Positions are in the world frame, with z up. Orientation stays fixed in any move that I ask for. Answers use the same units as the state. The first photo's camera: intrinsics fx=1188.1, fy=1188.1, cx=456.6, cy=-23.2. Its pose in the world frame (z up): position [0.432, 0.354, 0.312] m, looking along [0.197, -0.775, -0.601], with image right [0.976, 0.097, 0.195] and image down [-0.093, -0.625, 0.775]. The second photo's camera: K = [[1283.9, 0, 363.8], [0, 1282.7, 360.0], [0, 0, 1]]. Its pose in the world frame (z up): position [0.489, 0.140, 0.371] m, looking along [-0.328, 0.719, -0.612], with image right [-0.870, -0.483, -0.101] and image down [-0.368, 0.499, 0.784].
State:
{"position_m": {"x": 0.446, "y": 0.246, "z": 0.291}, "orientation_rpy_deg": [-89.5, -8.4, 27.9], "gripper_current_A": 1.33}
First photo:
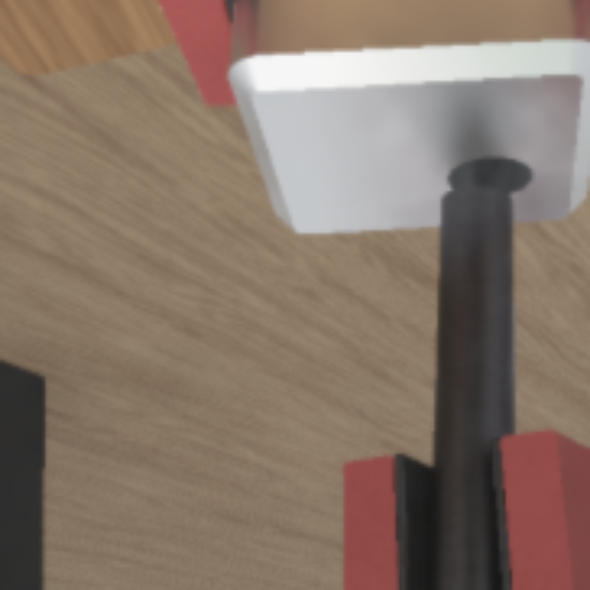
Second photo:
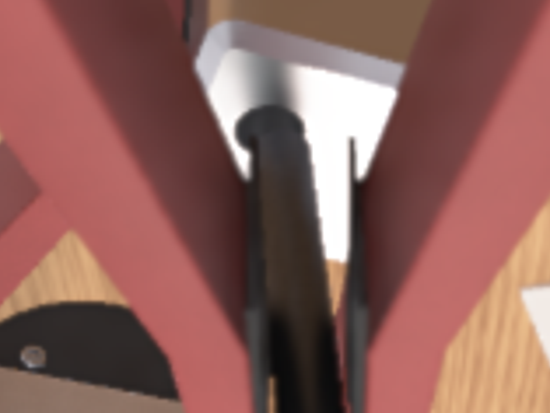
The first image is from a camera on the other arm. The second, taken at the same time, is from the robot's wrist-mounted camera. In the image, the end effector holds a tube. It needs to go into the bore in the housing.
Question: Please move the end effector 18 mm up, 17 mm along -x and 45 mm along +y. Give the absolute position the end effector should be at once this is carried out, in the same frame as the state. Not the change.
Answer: {"x": 0.429, "y": 0.291, "z": 0.309}
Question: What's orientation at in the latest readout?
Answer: [-89.5, -8.4, 27.9]
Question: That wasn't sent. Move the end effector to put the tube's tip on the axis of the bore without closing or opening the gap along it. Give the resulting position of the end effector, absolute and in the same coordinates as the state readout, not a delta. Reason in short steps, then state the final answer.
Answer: Now at {"x": 0.446, "y": 0.246, "z": 0.291}
Move by {"x": 0.002, "y": 0.000, "z": 0.000}
x: 0.446 + 0.002 = 0.448
y: 0.246 + 0.000 = 0.246
z: 0.291 + 0.000 = 0.291
Final answer: {"x": 0.448, "y": 0.246, "z": 0.291}
